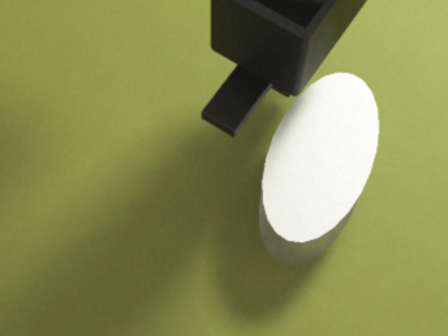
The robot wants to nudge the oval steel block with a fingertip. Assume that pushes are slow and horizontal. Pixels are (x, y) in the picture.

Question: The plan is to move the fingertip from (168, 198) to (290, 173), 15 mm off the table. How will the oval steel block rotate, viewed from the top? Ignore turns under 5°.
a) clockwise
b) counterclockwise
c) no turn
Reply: c
